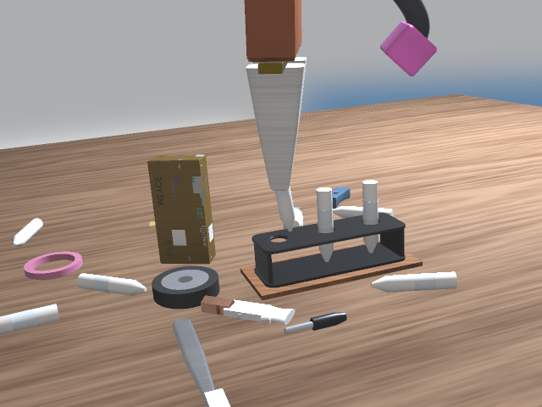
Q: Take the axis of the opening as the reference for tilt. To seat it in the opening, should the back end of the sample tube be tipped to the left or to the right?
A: right
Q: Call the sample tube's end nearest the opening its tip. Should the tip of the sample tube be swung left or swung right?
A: It should be swung left.
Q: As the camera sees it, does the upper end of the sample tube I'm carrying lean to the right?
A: No
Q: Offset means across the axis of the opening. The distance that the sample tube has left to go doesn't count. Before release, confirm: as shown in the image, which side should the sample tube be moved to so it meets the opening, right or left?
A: Left
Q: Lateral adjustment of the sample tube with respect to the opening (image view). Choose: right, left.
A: Left
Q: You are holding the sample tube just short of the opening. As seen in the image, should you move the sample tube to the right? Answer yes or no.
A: No
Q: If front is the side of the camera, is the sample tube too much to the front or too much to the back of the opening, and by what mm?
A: Too much to the back, 12 mm.
